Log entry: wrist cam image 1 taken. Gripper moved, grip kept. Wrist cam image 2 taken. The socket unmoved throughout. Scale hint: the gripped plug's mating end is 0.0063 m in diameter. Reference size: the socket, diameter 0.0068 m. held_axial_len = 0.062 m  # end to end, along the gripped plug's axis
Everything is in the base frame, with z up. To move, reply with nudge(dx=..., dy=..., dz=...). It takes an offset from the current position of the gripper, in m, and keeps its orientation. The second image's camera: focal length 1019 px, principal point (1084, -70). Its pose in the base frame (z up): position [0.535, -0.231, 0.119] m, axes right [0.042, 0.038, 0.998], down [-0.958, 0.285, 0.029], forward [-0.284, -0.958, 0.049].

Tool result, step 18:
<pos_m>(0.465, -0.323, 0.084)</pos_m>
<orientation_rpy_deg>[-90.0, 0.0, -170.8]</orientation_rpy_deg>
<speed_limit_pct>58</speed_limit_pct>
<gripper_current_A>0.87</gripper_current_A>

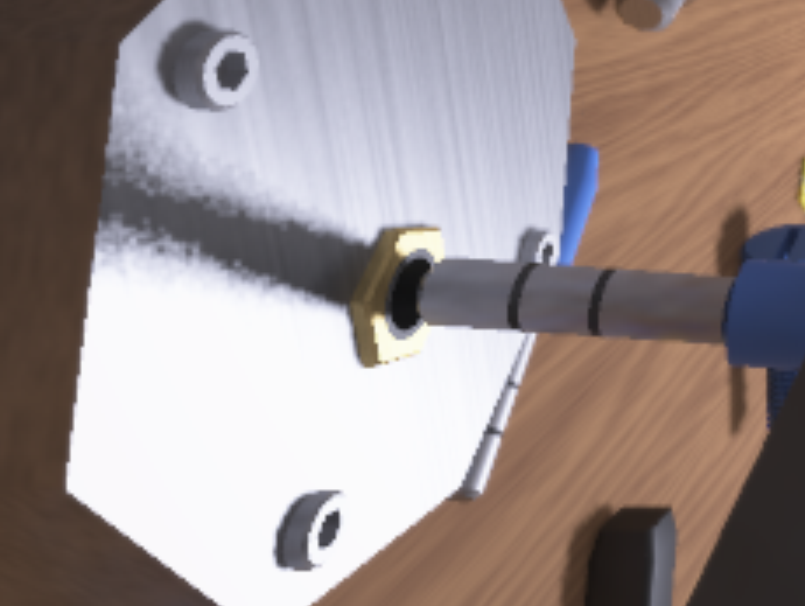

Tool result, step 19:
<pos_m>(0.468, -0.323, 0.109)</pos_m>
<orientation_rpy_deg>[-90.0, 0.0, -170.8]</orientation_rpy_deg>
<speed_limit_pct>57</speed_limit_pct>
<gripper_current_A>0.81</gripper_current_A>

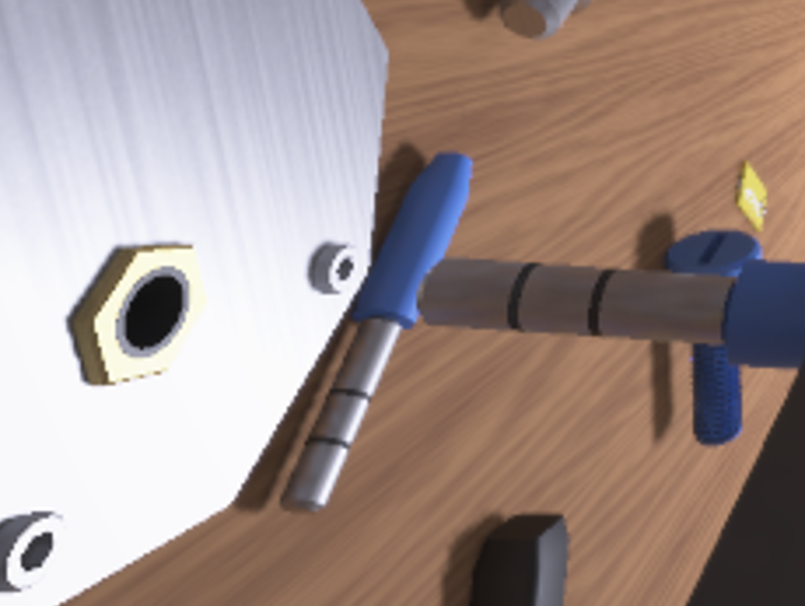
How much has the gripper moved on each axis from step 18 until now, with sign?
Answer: (0.003, 0.000, 0.025)
